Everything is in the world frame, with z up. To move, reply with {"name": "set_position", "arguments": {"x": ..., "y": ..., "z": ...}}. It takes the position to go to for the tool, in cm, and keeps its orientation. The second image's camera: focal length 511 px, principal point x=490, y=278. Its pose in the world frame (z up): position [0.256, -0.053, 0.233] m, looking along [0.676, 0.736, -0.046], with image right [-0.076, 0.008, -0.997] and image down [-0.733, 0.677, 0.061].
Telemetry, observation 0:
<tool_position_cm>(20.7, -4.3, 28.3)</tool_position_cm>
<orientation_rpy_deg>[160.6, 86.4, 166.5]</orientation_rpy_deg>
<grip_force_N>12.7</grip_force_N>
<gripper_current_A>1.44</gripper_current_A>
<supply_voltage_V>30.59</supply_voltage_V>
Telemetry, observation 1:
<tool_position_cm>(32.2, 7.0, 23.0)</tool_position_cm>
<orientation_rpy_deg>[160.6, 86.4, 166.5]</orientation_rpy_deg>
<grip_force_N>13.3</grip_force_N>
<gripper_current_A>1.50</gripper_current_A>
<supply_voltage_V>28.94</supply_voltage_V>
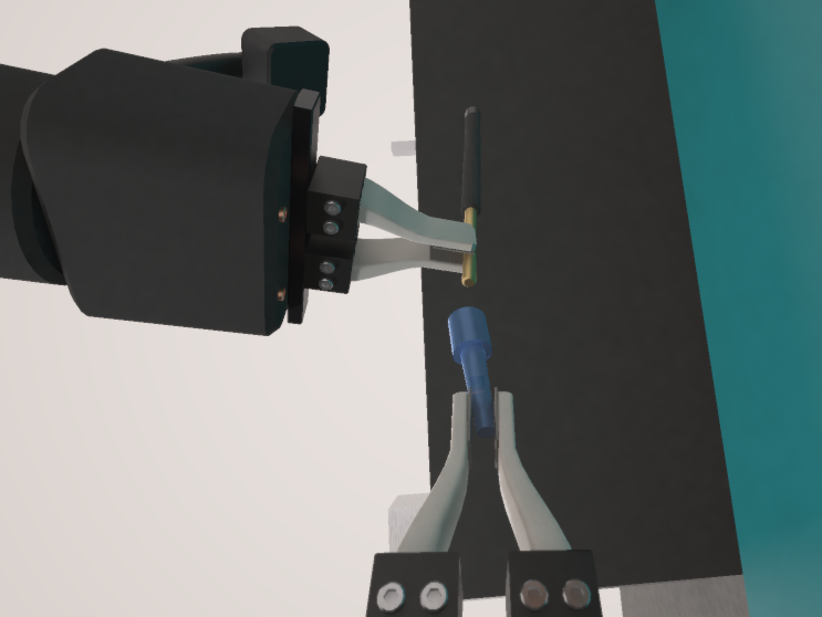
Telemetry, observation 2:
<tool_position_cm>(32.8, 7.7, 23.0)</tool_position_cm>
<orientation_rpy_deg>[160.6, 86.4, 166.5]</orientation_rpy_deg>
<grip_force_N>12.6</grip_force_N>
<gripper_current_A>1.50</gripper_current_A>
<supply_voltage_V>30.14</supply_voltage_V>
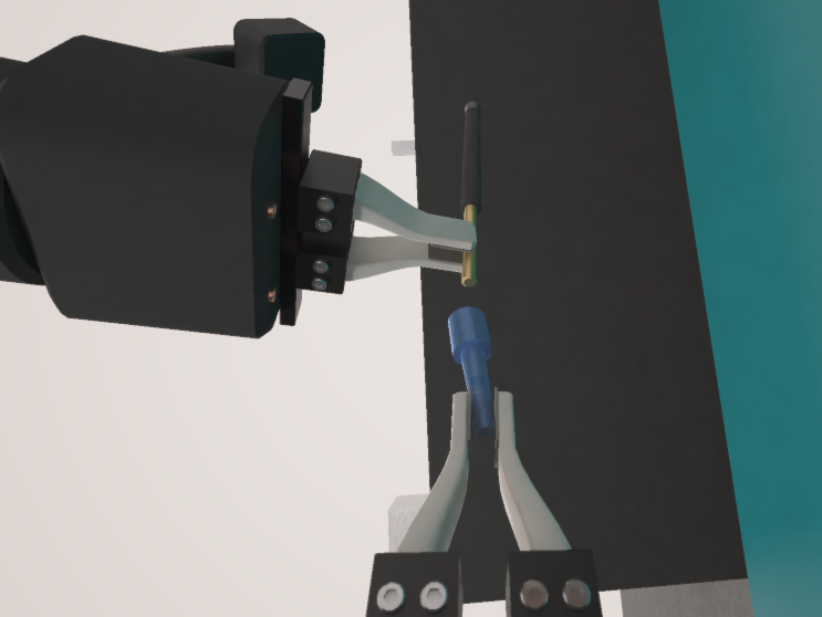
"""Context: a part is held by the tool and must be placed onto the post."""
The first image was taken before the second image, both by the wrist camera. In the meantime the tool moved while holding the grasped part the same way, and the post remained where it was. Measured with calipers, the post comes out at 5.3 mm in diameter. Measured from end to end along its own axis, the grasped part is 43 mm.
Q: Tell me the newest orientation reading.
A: [160.6, 86.4, 166.5]

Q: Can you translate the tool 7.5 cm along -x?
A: {"name": "set_position", "arguments": {"x": 25.3, "y": 7.7, "z": 23.0}}

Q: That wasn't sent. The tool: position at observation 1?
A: (32.2, 7.0, 23.0)
